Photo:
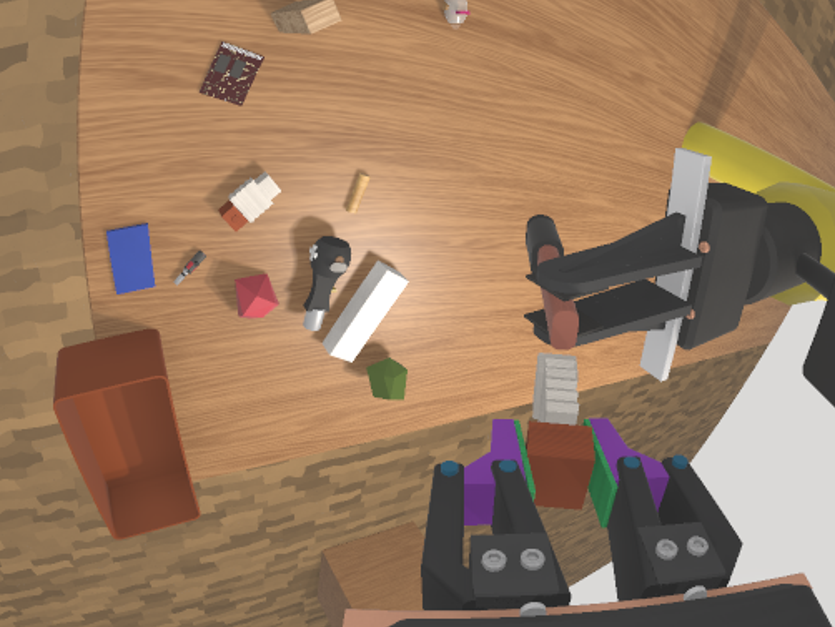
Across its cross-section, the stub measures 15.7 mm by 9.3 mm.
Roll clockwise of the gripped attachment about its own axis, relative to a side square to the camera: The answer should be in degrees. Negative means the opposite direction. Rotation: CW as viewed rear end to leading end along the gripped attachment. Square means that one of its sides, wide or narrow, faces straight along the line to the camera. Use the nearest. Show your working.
Across its leading end, its midline runs from (535,375) to (572,378)
Square to the camera, that would run from (535,377) to (573,376)
So it's rolled about 8° clockwise
Answer: 8

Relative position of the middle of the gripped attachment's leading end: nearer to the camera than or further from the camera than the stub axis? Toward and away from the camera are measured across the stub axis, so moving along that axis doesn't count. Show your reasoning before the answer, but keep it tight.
Leading end at (554,377), stub at (564,331)
Gap along the axis ≈ 0.6 mm
Pushed straight on, it lands at (554,376)
Its miss has a component of 42.5 px further from the camera
Scale that way ≈ 2.35 px/mm
Offset = 42.5 / 2.35 = 18.1 mm
Answer: further

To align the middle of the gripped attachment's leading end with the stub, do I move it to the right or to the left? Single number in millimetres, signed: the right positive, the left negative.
6.9
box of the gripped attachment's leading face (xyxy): [533, 352, 576, 400]
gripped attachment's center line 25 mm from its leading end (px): (555,420)
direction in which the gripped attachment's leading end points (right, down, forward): [0.17, -0.61, 0.78]
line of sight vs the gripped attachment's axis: 35°
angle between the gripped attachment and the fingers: 12°
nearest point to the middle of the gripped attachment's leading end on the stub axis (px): (564,331)
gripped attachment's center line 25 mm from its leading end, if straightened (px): (560,420)
